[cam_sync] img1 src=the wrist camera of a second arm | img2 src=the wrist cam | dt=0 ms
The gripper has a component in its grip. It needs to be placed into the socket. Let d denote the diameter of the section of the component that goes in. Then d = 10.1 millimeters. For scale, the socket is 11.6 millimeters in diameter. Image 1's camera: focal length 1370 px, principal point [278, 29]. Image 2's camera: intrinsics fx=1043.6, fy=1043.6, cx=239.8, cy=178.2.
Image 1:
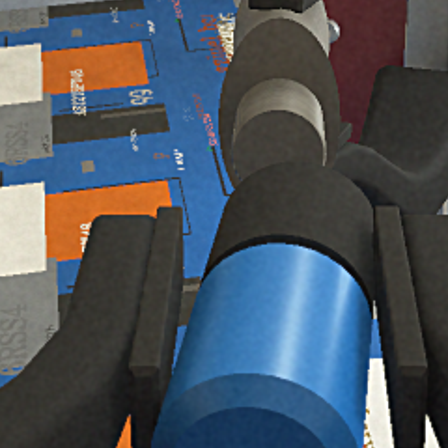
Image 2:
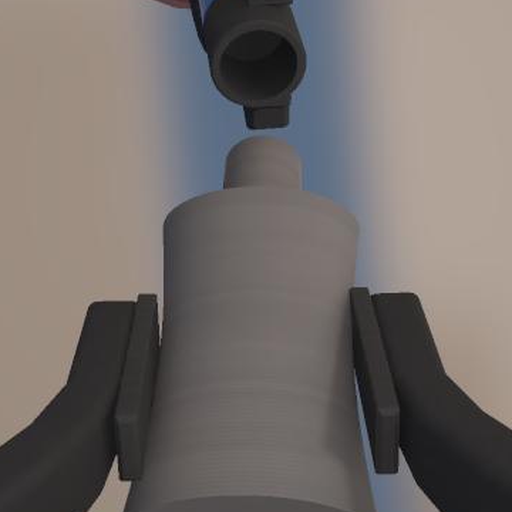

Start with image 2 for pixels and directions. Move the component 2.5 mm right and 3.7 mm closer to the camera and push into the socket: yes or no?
No. Tilt the component's back end 9 degrees right and 4 degrees closer to the camera, pivoting on its tip. Then make that move, and guide it straight in.
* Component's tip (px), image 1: [278, 153]
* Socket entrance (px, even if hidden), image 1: [299, 231]
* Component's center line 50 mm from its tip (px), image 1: [280, 53]
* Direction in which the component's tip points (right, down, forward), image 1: [-0.01, 0.20, -0.98]
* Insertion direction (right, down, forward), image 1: [-0.10, 0.33, -0.94]
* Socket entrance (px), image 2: [258, 65]
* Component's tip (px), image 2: [263, 164]
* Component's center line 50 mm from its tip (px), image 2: [251, 485]
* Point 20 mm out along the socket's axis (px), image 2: [275, 135]
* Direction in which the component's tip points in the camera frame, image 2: [0.04, -0.63, 0.78]
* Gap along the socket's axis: 20.5 mm
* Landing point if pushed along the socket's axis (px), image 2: [247, 91]
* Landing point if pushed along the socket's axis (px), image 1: [255, 246]
